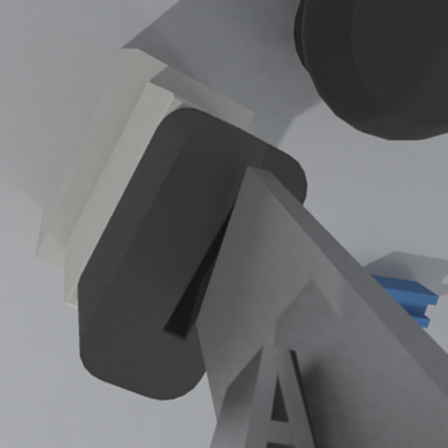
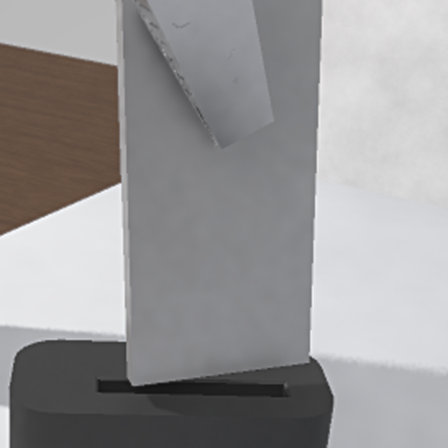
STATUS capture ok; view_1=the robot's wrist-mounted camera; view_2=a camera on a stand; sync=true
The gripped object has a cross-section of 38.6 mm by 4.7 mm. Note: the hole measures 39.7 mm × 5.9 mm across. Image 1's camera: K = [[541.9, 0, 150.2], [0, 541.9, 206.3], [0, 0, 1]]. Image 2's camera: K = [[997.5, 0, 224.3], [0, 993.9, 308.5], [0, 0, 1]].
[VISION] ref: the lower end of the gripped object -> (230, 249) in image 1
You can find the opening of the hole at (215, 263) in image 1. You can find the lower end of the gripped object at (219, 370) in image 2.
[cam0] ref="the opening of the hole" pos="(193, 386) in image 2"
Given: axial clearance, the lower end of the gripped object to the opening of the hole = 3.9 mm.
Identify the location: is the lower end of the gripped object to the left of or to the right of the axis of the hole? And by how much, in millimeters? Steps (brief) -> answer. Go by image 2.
Tip at (219, 370), hole at (193, 386)
Gap along the axis ≈ 3.9 mm
Pushed straight in, it lands at (218, 386)
Its miss has a component of 24.9 px to the right
Scale that way ≈ 4.76 px/mm
Offset = 24.9 / 4.76 = 5.2 mm
Answer: 5.2 mm right

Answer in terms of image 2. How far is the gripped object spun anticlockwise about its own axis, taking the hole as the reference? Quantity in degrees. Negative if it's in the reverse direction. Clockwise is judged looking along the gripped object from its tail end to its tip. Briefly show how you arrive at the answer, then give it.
Across its tip, its midline runs from (130, 382) to (304, 359)
Matched to the hole, that would run from (127, 374) to (310, 367)
So it's rolled about 13° anticlockwise
Answer: 13

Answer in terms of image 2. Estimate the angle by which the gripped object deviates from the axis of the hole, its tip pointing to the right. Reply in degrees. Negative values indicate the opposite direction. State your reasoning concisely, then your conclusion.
Tip at (219, 370)
30 mm back along its center line: (220, 232)
If it were straight, that would be at (233, 236)
The difference has a component of 13.1 px to the left
At about 5.06 px/mm, that's 13.1 / 5.06 = 2.6 mm
Its tail end leans asin(2.6 / 30) = 5° that way, so its tip points to the right
Answer: 5

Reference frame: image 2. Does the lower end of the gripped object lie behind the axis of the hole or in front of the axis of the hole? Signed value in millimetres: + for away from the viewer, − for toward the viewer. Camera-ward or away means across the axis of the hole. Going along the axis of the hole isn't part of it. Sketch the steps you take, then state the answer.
Image 2: tip at (219, 370), hole at (193, 386)
Image 1: tip at (230, 249), hole at (215, 263)
Let g be the gap along the axis, d the offset away from image 2's camera, and s the offset to the right in image 2
s ≈ 5.2 mm
In image 2 it looks 3.8 mm out along the axis: 0.87 g + 0.49 d - 0.01 s = 3.8
In image 1 it looks -0.7 mm out along the axis: 0.45 g - 0.83 d - 0.32 s = -0.7
Solving: g = 3.9 mm, d = 0.9 mm
Answer: 0.9

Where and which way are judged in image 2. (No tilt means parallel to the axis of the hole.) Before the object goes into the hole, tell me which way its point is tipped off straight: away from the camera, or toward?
Toward

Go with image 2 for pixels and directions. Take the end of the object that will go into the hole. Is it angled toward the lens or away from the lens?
Toward the lens

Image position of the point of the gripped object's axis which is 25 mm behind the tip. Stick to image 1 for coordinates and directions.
(254, 303)

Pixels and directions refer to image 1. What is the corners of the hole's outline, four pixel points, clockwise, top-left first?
(247, 182), (269, 193), (185, 339), (164, 330)

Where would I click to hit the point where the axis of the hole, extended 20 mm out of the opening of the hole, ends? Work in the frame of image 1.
(241, 302)

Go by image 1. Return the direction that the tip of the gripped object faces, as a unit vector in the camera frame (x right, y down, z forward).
[-0.03, -0.30, 0.95]

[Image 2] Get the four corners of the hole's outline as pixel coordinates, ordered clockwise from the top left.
(98, 377), (284, 382), (288, 396), (97, 391)

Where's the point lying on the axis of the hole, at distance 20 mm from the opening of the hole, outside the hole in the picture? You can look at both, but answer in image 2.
(200, 300)

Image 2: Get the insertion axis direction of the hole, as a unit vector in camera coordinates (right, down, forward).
[-0.09, 0.91, 0.41]

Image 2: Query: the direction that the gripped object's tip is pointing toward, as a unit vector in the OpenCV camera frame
[0.00, 0.94, 0.34]

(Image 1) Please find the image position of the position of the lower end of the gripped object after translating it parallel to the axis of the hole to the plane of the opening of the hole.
(225, 243)
